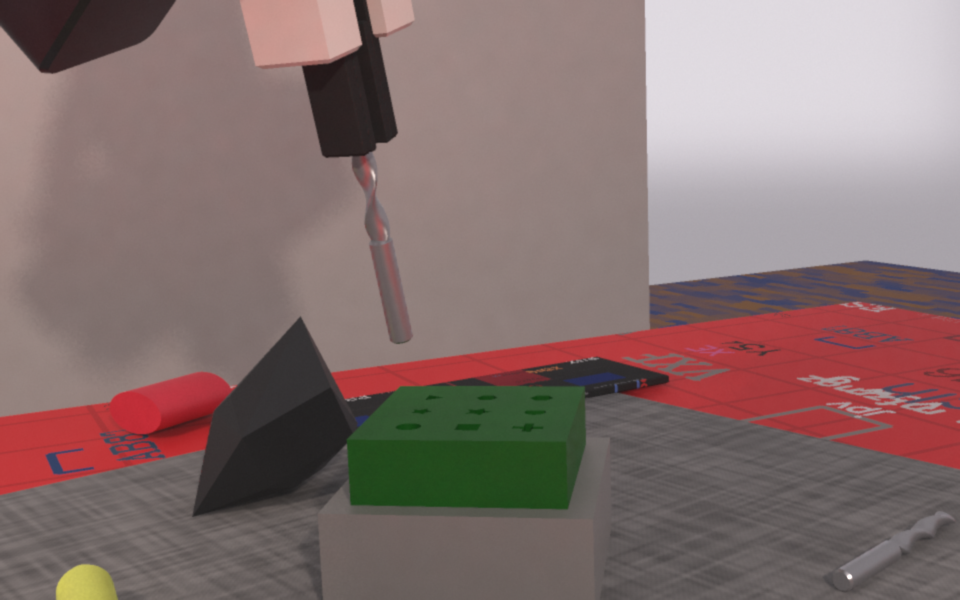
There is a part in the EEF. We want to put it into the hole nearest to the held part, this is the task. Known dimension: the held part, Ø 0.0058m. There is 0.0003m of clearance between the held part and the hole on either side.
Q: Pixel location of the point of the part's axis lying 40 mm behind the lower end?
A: [368, 185]
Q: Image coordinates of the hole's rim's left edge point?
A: [395, 427]
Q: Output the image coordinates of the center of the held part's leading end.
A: [401, 339]
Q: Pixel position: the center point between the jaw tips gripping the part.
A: [361, 147]
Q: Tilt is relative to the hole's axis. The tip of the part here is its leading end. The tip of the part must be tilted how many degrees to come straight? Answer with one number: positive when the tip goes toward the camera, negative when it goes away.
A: +12.2°
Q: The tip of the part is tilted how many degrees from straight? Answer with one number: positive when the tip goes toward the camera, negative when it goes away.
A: -12.2°
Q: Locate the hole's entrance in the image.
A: [408, 426]
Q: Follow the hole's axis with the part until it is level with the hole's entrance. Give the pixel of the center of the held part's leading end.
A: [406, 426]
